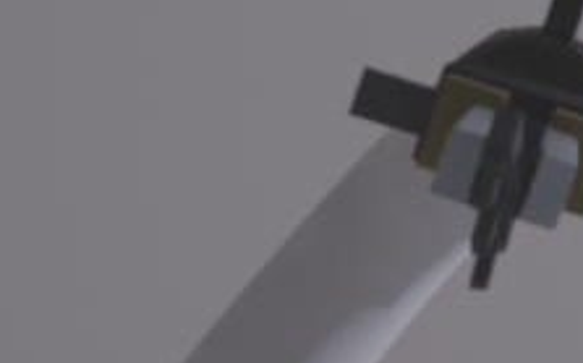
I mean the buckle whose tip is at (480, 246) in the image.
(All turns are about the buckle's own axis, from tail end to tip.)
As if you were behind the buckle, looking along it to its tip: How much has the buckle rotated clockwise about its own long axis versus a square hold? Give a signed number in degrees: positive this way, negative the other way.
14
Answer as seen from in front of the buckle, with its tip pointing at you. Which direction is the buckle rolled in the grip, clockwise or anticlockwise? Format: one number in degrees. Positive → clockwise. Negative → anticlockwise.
-14
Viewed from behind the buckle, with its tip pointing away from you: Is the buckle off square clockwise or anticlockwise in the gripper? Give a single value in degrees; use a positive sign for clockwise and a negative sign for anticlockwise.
14
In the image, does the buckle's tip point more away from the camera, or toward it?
Toward
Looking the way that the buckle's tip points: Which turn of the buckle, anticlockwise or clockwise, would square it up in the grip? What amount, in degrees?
Anticlockwise, 14°
